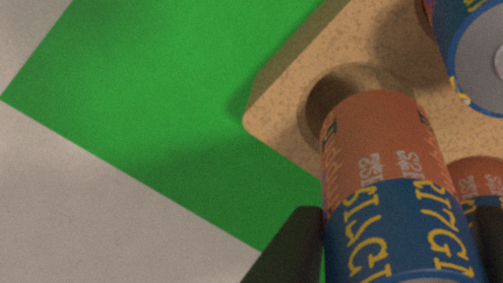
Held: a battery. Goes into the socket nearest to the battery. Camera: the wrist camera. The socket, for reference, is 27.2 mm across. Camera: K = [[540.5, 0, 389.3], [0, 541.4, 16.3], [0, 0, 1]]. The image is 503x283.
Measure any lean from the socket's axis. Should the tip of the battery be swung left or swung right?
It should be swung right.
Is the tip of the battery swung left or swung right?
It's swung left.
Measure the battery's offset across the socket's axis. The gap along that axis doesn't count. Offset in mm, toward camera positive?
2.5 mm
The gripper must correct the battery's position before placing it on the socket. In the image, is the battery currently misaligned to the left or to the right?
To the right
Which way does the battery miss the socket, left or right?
right
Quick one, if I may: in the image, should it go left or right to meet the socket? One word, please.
left
